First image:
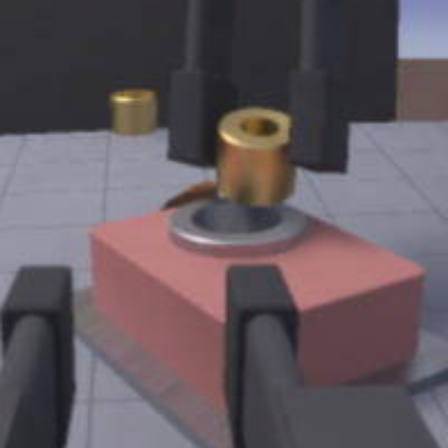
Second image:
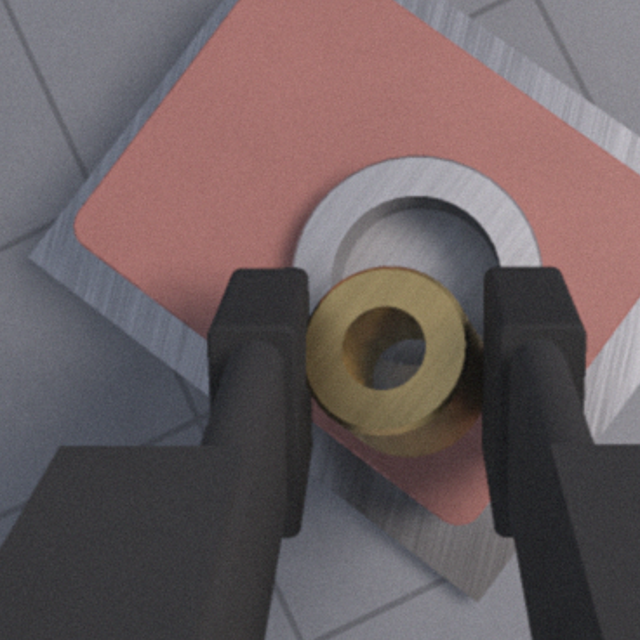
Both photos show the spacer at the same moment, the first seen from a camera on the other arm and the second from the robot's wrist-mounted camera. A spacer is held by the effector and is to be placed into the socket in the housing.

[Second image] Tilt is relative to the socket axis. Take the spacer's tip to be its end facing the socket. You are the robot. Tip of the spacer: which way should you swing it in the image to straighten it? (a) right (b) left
b
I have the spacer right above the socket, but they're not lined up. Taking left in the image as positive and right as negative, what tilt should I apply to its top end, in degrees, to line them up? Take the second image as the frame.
-8°
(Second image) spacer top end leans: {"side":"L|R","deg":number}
{"side":"L","deg":8}
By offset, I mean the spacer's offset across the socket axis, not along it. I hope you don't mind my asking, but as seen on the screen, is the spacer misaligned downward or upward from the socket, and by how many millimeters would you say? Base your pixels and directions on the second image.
Downward, 13.0 mm
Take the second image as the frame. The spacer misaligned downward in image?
Yes
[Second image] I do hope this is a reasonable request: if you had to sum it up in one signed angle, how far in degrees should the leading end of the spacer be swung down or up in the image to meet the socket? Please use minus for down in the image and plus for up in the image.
+12°
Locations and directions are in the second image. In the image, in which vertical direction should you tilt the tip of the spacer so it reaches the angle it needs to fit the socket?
Up
